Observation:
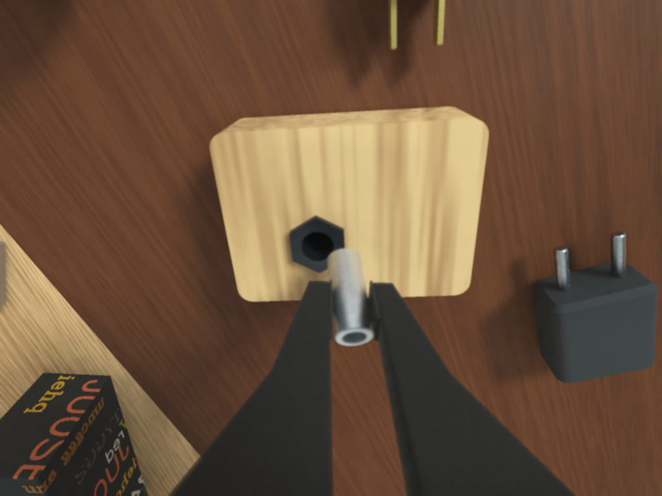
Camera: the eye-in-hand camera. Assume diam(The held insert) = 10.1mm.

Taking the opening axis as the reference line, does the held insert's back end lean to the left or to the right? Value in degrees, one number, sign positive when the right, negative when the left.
+8
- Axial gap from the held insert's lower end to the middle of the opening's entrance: 7.3 mm
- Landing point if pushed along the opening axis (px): (344, 248)
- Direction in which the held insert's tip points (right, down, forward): [-0.08, -0.77, 0.63]
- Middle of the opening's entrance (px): (317, 246)
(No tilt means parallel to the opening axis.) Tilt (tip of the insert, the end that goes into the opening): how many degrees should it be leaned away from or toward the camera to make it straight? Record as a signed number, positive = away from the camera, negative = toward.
23°
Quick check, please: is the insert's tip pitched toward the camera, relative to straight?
Yes
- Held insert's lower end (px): (344, 259)
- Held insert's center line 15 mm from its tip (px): (349, 302)
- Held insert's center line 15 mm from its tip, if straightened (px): (344, 286)
